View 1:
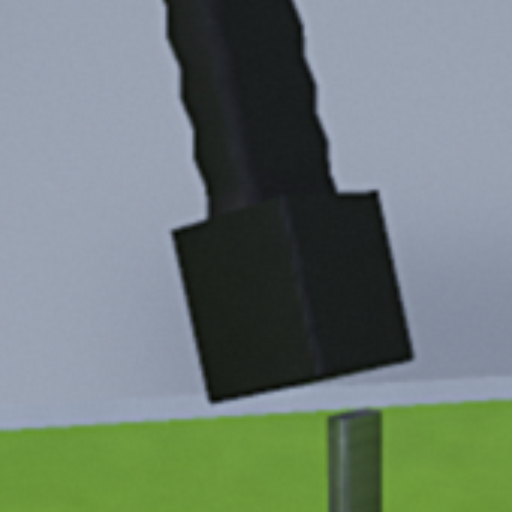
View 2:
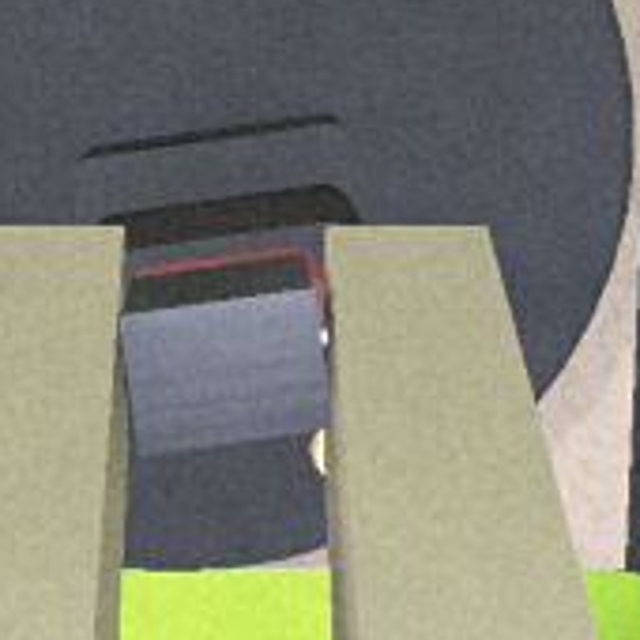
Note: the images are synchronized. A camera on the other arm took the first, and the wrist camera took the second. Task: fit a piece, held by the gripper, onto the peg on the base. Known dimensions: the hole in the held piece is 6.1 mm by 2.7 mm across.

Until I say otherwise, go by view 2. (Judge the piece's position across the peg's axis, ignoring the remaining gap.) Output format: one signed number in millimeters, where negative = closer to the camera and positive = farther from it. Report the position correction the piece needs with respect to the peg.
5
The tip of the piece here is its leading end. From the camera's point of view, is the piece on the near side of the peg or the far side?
The near side.
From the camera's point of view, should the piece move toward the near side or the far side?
Toward the far side.
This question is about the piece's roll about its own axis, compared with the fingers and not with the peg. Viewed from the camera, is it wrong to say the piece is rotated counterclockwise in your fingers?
No
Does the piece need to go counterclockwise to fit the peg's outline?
No
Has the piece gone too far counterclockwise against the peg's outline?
Yes
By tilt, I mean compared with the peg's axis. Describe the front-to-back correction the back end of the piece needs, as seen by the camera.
Leaning away from the camera
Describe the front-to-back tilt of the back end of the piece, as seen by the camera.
Leaning toward the camera
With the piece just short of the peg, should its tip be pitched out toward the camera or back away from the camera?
Out toward the camera
